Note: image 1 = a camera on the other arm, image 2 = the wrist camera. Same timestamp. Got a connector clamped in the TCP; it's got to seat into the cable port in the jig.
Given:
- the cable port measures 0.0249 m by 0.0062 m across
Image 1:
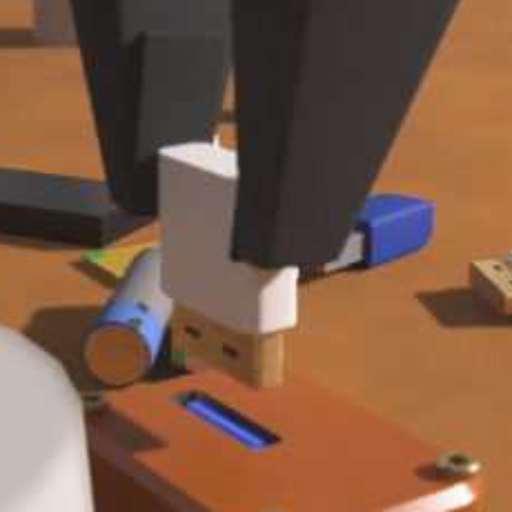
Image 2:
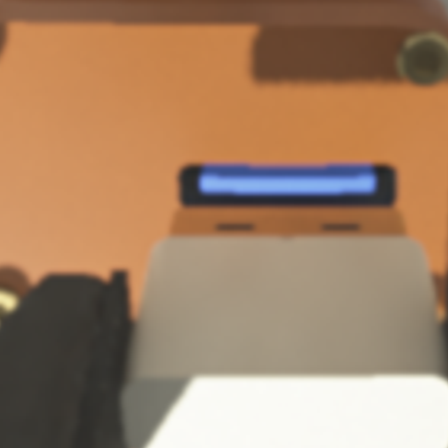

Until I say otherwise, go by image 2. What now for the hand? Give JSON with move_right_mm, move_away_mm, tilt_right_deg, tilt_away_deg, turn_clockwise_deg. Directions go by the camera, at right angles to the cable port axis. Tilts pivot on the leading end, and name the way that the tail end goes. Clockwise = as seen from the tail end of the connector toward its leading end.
{"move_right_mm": 0.0, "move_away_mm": -0.1, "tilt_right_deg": 0, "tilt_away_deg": 0, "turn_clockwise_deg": 0}
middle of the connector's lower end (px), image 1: (225, 363)
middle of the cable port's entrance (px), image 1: (224, 417)
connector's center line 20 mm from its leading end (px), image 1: (225, 241)
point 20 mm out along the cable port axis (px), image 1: (225, 299)
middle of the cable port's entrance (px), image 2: (287, 188)
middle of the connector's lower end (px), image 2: (287, 229)
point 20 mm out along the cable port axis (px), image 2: (287, 283)
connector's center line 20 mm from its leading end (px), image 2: (287, 338)
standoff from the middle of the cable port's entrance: 9.2 mm
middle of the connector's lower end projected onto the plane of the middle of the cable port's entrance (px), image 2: (287, 189)
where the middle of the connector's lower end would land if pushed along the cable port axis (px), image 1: (224, 417)
